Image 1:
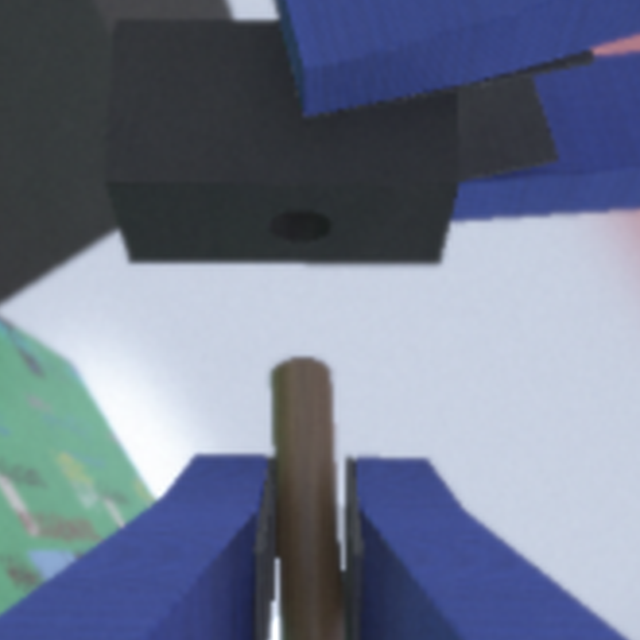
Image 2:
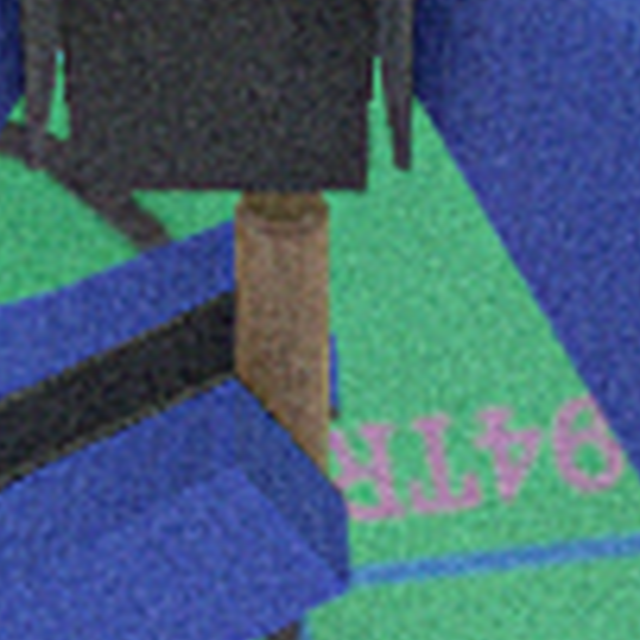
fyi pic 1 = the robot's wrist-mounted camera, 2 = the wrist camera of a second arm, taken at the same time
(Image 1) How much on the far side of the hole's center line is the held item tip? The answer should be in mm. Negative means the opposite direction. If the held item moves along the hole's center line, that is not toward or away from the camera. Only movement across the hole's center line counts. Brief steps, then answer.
Image 1: leading end at [300, 365], hole at [300, 226]
Image 2: leading end at [281, 200], hole at [218, 34]
Let g be the gap along the axis, d the offset away from image 1's camera, and s the offset to the right in image 1
s ≈ 0.1 mm
In image 1 it looks 16.0 mm out along the axis: 0.88 g + 0.48 d = 16.0
In image 2 it looks 4.8 mm across the axis (right is positive): 1.0 d = 4.8
Solving: g = 15.6 mm, d = 4.8 mm
Answer: 4.8

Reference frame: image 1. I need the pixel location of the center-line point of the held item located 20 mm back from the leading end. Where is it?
[307, 530]

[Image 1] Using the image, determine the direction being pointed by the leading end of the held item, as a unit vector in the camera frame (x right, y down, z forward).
[-0.04, -0.96, 0.26]

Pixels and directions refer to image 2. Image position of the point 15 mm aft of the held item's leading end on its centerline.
[283, 349]

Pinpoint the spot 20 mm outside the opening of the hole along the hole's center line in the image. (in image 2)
[218, 242]

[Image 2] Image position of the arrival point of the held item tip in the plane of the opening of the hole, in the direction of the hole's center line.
[285, 35]

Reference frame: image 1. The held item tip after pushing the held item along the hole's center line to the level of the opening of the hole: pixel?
[301, 246]

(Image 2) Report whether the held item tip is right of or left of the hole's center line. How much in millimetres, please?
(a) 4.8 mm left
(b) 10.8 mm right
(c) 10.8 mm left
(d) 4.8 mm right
d

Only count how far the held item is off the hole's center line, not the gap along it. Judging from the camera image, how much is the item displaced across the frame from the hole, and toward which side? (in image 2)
4.8 mm toward the right
